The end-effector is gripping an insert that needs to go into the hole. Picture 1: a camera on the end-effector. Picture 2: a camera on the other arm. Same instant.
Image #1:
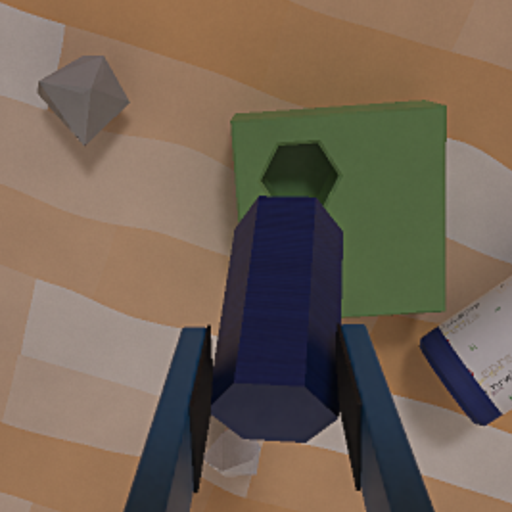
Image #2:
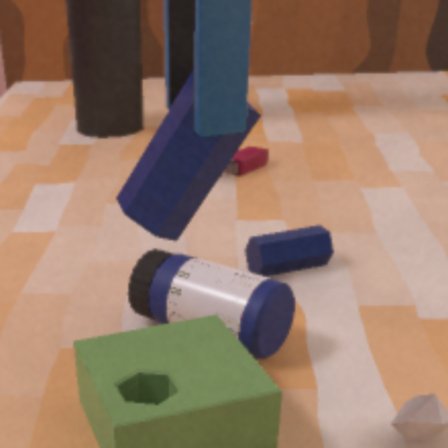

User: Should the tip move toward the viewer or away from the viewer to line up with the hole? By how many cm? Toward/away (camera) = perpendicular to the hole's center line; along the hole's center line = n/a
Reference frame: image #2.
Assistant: 0.5 cm away
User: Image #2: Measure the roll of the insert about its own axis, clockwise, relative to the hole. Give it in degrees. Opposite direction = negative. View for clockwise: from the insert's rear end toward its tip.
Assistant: 2
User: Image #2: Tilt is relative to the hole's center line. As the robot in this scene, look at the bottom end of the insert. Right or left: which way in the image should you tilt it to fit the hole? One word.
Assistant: right
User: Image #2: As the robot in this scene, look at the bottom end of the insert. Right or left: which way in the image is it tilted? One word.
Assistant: left
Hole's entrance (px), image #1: (300, 178)
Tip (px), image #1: (288, 230)
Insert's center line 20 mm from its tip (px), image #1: (281, 308)
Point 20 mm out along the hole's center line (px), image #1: (303, 190)
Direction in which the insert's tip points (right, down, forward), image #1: [0.10, -0.76, 0.64]
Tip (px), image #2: (146, 219)
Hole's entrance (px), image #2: (147, 386)
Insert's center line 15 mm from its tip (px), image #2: (174, 176)
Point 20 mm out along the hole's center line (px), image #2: (145, 337)
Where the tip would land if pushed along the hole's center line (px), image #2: (152, 393)
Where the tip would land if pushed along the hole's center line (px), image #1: (282, 181)
